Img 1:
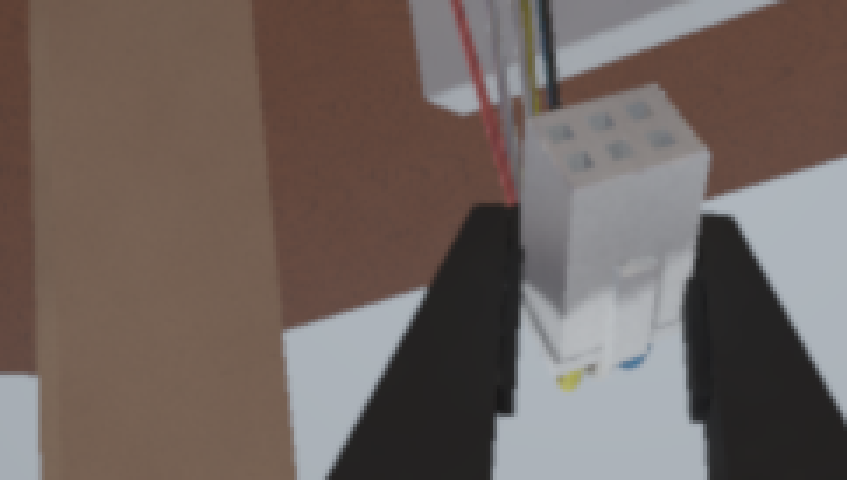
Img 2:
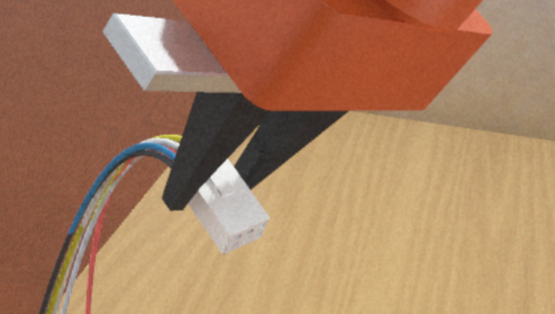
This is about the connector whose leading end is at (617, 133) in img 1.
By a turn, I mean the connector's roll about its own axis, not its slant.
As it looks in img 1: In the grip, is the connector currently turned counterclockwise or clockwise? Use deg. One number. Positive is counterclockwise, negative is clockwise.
26
